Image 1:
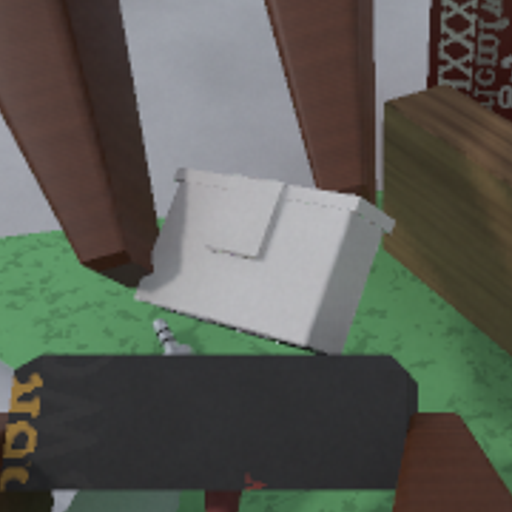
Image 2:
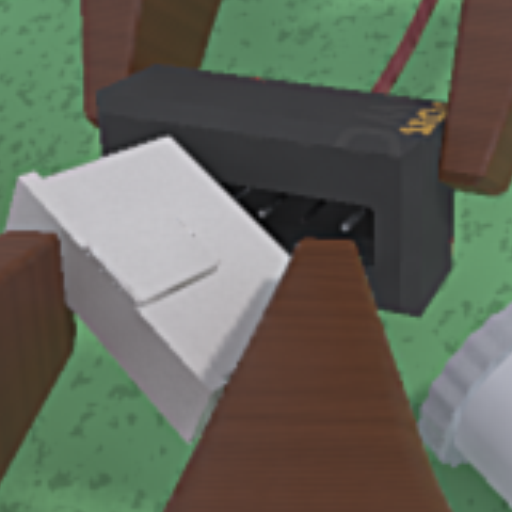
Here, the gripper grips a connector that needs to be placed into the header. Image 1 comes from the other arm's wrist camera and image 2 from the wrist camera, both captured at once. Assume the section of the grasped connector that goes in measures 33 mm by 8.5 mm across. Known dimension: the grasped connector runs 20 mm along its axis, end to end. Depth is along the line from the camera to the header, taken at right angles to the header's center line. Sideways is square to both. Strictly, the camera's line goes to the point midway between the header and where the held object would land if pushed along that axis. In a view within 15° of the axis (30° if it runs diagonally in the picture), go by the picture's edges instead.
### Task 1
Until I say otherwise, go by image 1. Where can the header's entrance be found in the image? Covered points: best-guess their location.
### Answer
(231, 363)
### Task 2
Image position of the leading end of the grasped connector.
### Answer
(232, 328)
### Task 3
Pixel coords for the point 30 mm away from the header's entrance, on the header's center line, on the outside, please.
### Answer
(245, 155)
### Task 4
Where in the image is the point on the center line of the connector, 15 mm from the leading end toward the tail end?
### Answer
(269, 228)
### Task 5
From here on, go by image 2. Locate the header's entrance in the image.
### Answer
(256, 218)
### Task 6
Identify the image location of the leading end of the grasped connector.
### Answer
(240, 238)
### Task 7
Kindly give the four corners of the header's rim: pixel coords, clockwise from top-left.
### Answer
(144, 169), (374, 207), (373, 269), (148, 229)
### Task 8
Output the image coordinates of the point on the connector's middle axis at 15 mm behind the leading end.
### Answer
(141, 285)
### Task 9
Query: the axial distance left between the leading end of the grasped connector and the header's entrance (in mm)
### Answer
4.9
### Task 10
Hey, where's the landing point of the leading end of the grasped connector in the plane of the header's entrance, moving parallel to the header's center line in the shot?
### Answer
(259, 222)
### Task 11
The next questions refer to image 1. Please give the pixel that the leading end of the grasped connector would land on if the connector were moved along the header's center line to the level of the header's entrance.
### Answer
(229, 363)
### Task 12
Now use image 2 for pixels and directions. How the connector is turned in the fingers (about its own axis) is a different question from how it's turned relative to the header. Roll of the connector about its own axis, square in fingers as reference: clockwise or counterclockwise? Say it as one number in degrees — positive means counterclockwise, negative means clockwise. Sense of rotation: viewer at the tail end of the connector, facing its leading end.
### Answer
-27
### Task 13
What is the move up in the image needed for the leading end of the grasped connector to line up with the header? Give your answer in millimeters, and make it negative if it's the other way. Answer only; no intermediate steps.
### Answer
0.6
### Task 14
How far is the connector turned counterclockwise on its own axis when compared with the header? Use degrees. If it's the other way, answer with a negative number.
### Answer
-27
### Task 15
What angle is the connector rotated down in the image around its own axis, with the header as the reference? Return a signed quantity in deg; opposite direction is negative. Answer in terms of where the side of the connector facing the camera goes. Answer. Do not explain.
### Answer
27
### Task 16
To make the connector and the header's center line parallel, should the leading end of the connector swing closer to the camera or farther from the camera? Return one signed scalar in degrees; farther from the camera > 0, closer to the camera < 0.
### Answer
12
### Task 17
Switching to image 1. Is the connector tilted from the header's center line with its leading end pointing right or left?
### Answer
left
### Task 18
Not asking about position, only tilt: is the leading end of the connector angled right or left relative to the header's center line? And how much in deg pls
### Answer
16 degrees left
